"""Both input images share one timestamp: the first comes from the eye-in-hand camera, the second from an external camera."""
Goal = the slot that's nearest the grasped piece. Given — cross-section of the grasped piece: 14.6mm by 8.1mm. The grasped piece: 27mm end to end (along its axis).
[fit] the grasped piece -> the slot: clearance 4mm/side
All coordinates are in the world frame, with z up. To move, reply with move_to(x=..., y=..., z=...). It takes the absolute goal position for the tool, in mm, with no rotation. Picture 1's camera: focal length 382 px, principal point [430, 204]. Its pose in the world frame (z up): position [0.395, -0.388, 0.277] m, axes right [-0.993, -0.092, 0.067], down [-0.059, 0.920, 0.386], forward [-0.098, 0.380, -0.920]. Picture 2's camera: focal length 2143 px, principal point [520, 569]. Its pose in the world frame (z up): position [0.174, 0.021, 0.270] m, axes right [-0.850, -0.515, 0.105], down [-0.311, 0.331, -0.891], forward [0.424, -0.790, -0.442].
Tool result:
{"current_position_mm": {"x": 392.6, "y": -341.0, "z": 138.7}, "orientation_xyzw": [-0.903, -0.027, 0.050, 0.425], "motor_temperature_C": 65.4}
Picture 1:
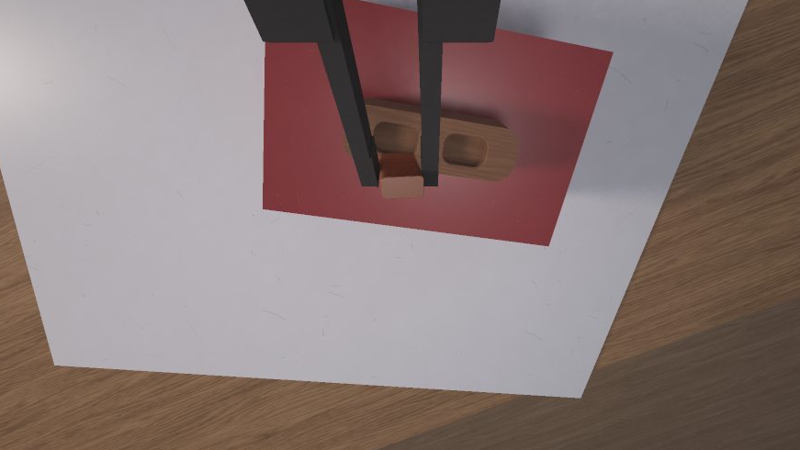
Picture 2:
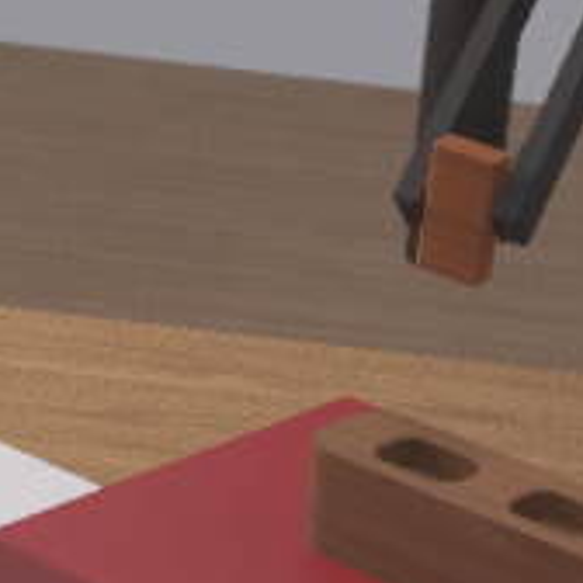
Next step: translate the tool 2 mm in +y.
move_to(x=392.6, y=-339.0, z=138.7)

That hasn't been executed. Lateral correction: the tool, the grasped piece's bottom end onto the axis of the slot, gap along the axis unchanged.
move_to(x=393.5, y=-340.0, z=138.7)
